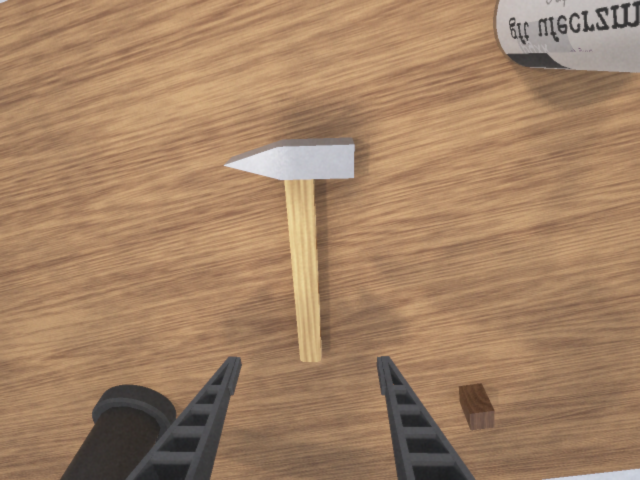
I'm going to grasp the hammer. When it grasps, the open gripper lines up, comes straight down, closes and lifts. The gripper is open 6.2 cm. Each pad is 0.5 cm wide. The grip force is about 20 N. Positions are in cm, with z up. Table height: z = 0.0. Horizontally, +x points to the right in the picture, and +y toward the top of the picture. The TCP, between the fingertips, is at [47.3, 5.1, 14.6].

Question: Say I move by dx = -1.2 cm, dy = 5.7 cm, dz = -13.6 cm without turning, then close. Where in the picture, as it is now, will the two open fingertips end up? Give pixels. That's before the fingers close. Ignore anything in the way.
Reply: [258, 158] and [342, 157]

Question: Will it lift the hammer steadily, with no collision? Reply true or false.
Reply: false

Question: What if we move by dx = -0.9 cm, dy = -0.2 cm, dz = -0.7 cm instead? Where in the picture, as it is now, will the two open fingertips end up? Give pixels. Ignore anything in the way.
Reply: [226, 352] and [355, 352]

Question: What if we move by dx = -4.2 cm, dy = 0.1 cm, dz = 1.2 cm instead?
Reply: [136, 379] and [280, 379]

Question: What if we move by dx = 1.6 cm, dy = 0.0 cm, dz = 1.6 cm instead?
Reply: [271, 391] and [421, 391]

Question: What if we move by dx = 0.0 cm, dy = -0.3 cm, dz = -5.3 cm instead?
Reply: [261, 295] and [364, 294]
